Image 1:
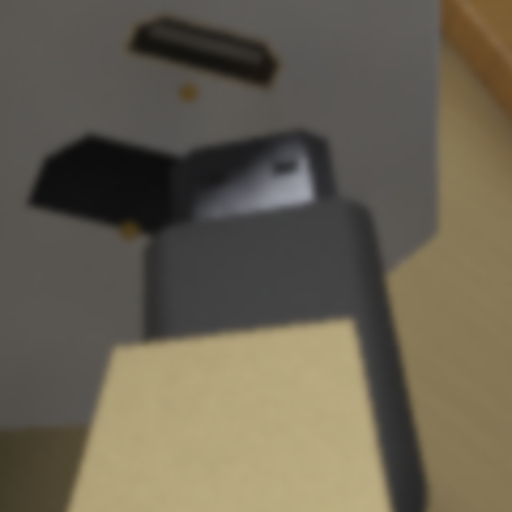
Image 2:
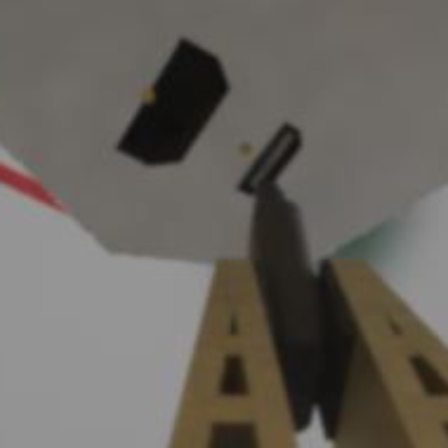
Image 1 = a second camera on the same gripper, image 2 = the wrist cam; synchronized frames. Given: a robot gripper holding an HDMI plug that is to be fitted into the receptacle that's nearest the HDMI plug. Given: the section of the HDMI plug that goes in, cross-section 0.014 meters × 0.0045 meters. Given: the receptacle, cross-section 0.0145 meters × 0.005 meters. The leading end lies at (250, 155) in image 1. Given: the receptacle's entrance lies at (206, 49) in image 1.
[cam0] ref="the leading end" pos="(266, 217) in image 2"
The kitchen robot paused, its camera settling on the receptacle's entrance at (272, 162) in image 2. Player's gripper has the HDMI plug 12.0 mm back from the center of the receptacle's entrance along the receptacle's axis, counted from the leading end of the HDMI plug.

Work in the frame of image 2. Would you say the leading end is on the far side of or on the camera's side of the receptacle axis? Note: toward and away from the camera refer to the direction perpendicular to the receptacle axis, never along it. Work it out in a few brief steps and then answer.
Image 2: leading end at (266, 217), receptacle at (272, 162)
Image 1: leading end at (250, 155), receptacle at (206, 49)
Let g be the gap along the axis, d the offset away from image 2's camera, and s the offset to the right in image 2
s ≈ -2.9 mm
In image 2 it looks 8.1 mm out along the axis: 0.48 g + 0.88 d + 0.02 s = 8.1
In image 1 it looks 8.9 mm out along the axis: 0.65 g - 0.33 d - 0.68 s = 8.9
Solving: g = 12.0 mm, d = 2.7 mm
Final answer: far side
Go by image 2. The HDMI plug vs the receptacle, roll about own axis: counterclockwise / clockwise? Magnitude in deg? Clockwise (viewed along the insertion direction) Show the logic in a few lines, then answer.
Across its leading end, its midline runs from (252, 217) to (280, 217)
Matched to the receptacle, that would run from (254, 211) to (278, 223)
So it's rolled about 29° counterclockwise
Final answer: 29° counterclockwise
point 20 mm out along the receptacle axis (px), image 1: (209, 218)
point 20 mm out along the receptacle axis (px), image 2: (288, 226)
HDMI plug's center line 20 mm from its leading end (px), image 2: (279, 299)
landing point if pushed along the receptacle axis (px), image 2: (258, 180)
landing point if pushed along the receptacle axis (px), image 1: (245, 60)
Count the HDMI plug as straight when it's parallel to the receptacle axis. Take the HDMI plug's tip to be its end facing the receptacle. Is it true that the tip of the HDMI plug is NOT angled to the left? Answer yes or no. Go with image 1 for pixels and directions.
no
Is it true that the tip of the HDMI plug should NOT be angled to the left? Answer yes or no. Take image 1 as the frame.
yes
